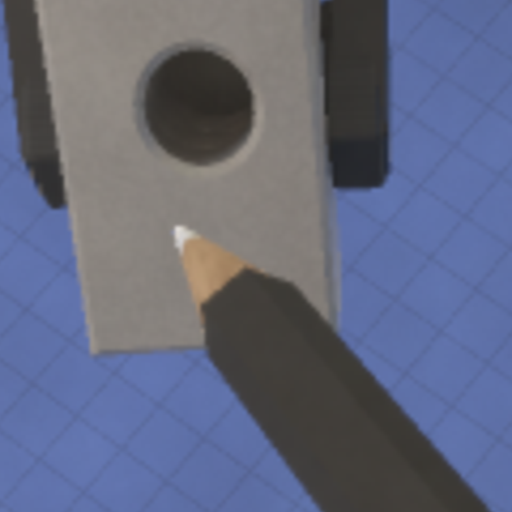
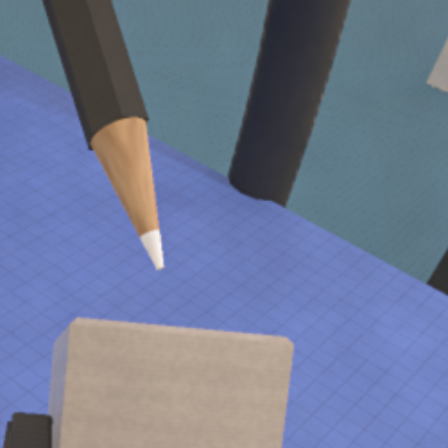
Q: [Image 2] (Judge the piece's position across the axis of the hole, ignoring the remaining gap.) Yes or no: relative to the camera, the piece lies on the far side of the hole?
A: Yes
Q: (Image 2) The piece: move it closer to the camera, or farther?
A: Closer
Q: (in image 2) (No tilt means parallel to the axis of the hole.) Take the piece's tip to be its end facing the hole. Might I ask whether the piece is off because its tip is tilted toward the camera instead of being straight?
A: Yes
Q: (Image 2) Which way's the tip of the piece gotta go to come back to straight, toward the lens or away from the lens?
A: Away
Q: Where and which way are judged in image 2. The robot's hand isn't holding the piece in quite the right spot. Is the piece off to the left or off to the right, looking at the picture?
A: It's off to the right.
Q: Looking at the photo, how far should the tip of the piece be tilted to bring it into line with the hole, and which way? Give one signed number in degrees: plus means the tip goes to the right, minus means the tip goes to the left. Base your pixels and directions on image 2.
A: -22.8°
